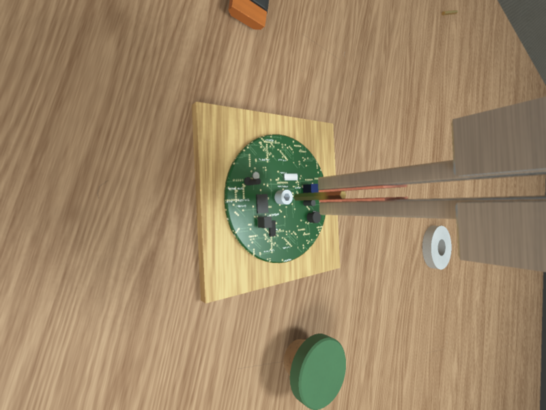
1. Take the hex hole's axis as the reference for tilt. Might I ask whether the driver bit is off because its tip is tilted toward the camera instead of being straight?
No
